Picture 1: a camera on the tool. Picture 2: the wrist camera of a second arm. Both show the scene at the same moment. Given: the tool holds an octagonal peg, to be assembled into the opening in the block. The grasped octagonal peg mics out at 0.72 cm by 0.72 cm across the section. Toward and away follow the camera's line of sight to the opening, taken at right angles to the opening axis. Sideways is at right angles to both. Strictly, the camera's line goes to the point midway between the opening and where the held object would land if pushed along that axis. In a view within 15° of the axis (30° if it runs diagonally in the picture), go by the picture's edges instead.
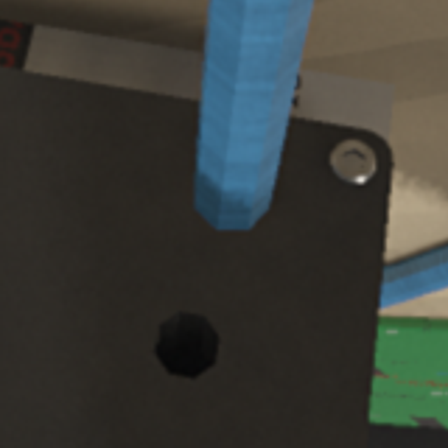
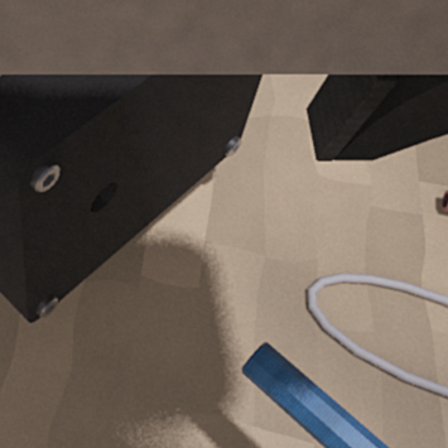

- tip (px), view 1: [231, 195]
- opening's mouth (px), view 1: [186, 344]
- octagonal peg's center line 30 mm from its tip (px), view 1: [249, 66]
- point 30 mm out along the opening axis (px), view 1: [193, 273]
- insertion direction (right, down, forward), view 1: [0.01, 0.52, 0.85]
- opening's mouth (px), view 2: [104, 197]
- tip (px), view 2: [252, 355]
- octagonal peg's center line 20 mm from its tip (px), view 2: [342, 435]
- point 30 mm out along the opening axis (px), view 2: [211, 290]
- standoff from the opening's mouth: 43.4 mm
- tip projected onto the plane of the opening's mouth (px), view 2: [94, 215]
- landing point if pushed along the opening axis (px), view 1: [213, 314]
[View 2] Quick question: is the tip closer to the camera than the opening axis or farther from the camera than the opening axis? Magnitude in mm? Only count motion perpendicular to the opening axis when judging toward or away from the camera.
farther, 2.6 mm
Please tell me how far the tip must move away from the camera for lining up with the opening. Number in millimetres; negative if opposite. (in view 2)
-2.6
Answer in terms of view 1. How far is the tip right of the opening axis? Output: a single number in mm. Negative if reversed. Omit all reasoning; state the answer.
+3.5
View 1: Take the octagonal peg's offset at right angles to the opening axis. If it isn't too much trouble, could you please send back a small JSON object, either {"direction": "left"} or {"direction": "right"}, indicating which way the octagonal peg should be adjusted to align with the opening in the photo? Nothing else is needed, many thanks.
{"direction": "left"}
